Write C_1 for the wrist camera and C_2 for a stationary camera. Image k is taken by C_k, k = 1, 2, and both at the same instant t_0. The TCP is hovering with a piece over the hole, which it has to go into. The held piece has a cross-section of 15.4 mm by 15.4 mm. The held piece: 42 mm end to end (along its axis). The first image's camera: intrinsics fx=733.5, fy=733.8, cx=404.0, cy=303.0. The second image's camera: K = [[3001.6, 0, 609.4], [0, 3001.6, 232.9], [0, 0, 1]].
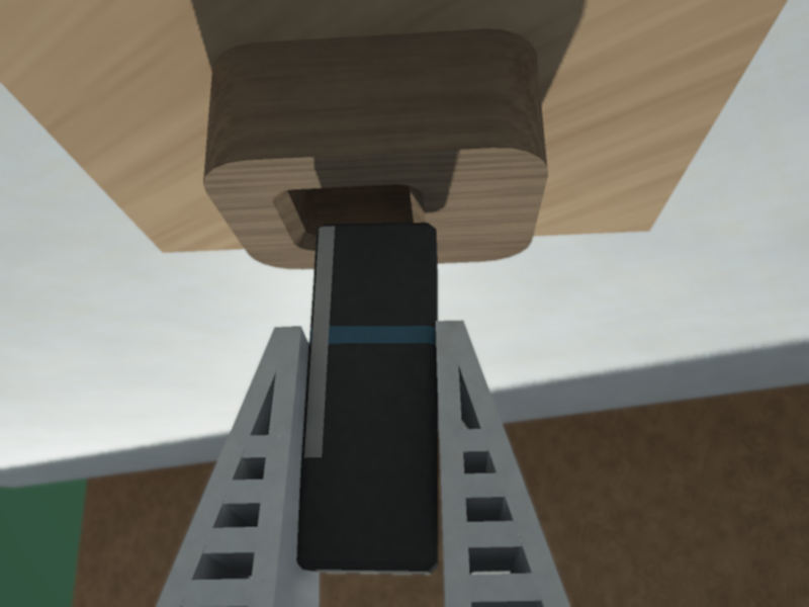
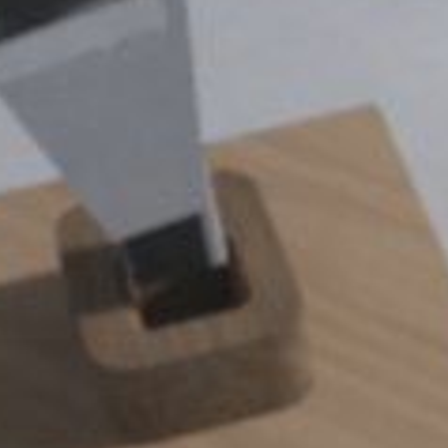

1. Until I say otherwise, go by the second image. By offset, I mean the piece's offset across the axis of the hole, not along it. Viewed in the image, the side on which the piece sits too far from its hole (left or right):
Left
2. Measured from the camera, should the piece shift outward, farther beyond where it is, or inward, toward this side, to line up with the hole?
Inward
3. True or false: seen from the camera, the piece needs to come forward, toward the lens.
True
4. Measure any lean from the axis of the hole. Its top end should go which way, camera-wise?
Away from the camera.
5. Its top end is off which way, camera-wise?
Toward the camera.
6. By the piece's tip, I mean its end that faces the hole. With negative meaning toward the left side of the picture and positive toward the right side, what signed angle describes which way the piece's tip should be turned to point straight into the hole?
-2°
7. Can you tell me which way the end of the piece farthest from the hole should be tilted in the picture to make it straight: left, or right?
Right
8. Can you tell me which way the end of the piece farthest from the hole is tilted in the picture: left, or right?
Left
